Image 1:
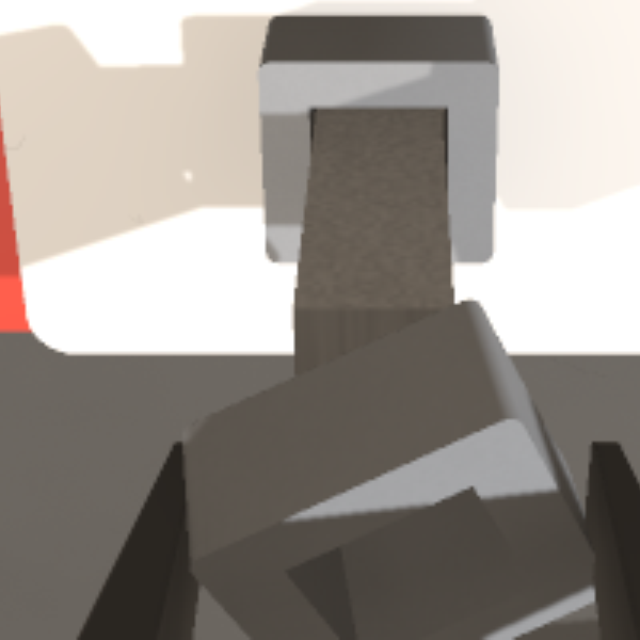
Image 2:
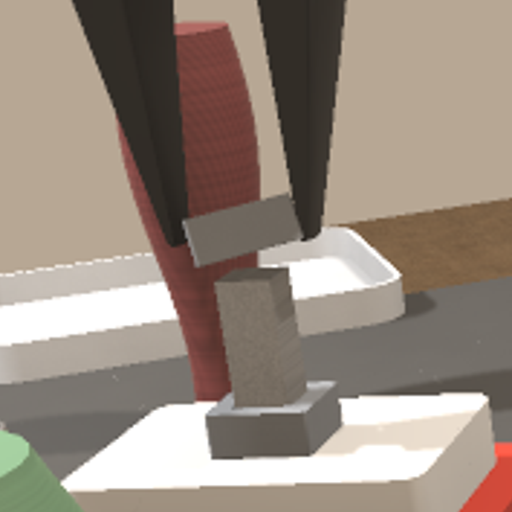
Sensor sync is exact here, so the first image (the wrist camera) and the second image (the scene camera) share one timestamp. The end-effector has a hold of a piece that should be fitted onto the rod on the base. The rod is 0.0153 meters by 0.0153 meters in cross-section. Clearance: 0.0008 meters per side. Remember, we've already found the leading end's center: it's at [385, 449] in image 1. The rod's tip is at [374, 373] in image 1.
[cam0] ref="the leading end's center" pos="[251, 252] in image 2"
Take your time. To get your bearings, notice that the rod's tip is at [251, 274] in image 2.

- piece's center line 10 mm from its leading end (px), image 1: [408, 550]
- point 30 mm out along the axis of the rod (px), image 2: [234, 164]
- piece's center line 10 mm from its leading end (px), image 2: [239, 216]
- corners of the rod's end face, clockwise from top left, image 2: [214, 282], [234, 268], [288, 266], [269, 280]
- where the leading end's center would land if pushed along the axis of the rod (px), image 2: [253, 270]
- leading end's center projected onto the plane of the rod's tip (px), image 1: [385, 410]

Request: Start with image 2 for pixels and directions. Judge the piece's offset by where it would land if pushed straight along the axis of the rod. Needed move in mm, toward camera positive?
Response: 5 mm

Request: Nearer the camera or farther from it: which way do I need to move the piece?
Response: Nearer the camera.

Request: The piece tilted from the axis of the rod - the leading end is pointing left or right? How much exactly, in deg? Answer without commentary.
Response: right, 8°

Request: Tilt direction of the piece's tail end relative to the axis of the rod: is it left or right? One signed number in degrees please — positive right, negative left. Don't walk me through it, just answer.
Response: -8

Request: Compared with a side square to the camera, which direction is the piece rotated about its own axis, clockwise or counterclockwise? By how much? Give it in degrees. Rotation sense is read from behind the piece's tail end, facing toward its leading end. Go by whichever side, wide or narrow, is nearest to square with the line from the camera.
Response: clockwise, 1°

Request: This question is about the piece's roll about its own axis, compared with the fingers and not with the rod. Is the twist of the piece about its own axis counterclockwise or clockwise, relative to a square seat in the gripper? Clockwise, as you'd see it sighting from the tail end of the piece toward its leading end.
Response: counterclockwise

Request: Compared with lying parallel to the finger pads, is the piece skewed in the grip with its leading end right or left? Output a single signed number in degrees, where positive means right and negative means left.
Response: 12

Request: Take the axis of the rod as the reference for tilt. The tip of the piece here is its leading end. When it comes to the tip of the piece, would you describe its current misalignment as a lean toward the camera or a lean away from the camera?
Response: Toward

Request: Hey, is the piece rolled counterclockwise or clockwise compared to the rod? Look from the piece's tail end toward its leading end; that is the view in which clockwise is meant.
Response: counterclockwise

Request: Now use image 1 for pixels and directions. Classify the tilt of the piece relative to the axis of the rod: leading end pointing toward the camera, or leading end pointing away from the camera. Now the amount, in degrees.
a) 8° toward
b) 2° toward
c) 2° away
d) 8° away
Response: a

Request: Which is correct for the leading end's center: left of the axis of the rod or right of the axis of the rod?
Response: right

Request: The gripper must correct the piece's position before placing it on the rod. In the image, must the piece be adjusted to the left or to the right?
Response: To the left
